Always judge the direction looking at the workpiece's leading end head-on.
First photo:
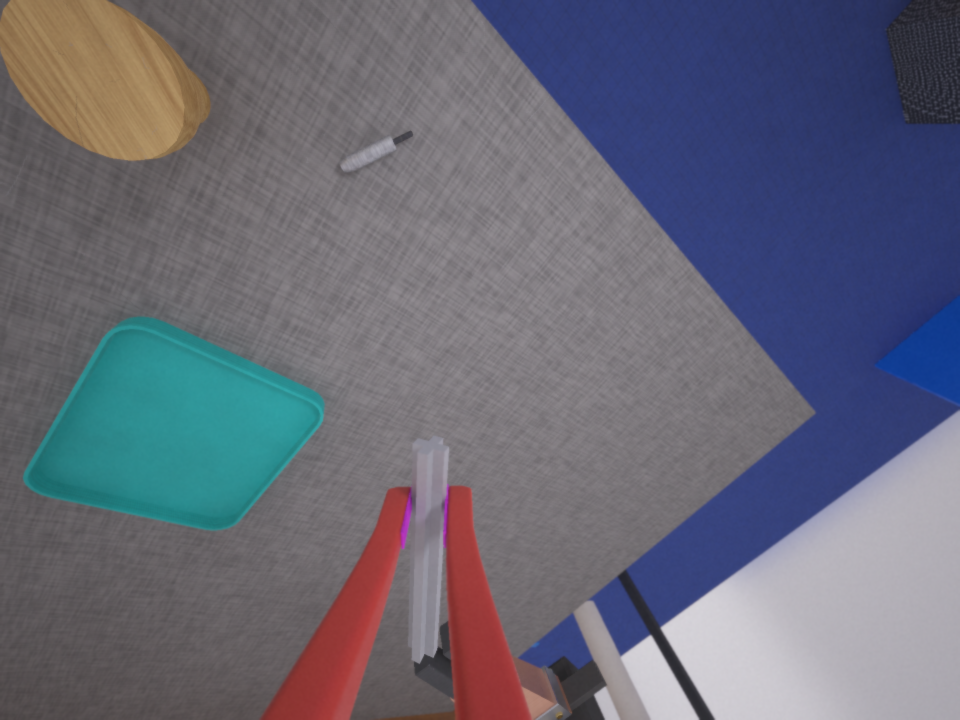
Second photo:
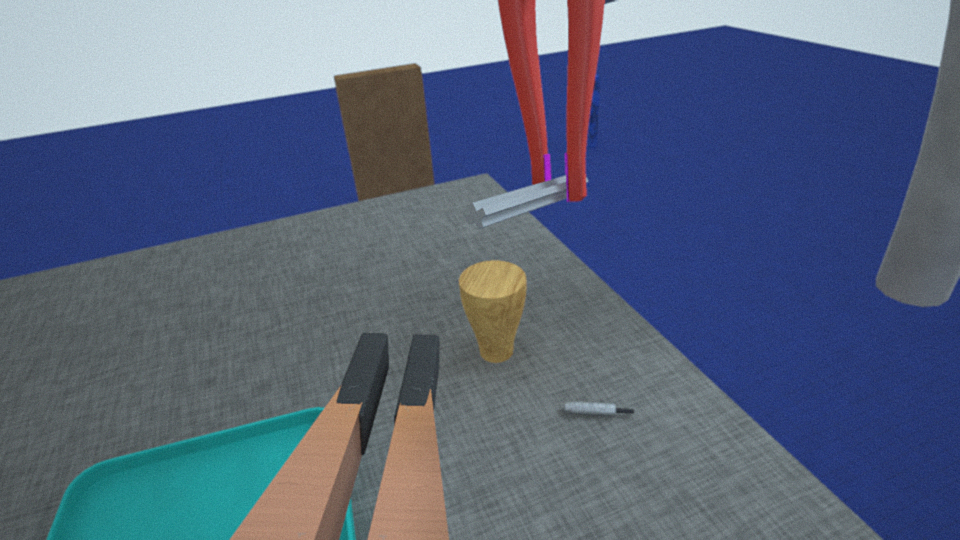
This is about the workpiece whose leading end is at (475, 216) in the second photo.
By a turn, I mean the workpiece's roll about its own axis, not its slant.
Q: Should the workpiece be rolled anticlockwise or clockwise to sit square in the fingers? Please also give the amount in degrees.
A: Clockwise, 22.6°
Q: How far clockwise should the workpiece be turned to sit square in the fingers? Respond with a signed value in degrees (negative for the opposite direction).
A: 22.6
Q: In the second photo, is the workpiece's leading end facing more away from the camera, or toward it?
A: Toward
